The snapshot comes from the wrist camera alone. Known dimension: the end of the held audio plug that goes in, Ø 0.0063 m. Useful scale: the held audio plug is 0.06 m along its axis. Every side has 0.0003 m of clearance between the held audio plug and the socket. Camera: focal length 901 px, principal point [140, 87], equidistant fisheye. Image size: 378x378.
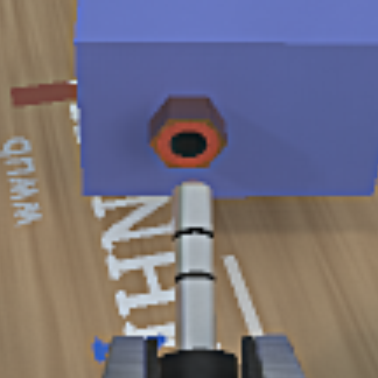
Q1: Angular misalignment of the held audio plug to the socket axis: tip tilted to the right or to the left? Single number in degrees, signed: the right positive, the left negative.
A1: 1
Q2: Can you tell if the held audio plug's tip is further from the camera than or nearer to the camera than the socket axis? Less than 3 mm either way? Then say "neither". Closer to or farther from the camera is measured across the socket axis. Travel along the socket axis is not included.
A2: nearer
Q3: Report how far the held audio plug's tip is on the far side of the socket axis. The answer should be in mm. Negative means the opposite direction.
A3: -6.0
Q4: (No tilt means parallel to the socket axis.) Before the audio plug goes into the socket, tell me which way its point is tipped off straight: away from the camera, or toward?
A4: Toward
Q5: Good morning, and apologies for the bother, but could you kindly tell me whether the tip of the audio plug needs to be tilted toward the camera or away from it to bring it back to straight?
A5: Away
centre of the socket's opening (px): [188, 144]
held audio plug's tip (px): [191, 186]
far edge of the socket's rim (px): [189, 157]
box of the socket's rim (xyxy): [169, 130, 207, 157]
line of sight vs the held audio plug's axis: 62°
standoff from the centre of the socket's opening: 16.6 mm
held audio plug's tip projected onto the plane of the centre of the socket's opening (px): [188, 120]
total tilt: 16°
